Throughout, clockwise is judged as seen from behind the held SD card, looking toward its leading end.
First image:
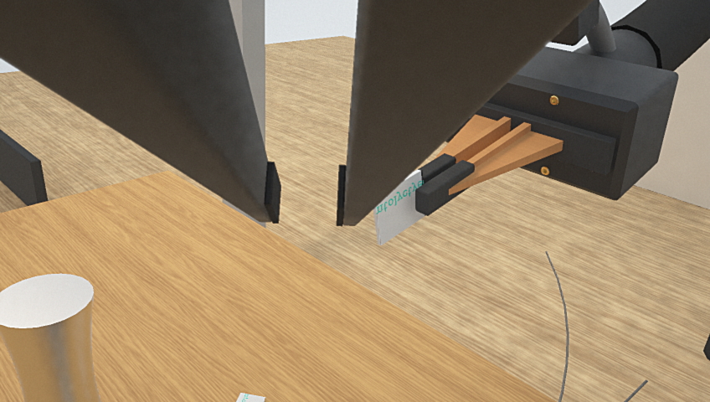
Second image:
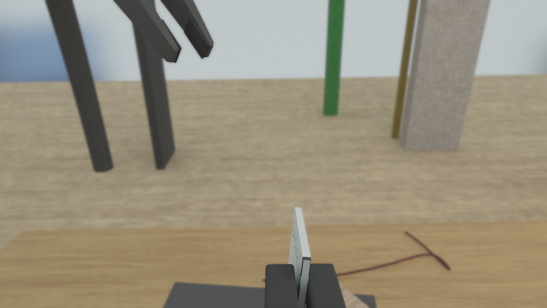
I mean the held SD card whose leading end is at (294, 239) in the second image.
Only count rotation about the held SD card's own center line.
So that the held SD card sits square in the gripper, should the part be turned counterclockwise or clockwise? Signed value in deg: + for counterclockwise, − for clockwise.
6
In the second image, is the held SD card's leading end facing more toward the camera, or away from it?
away
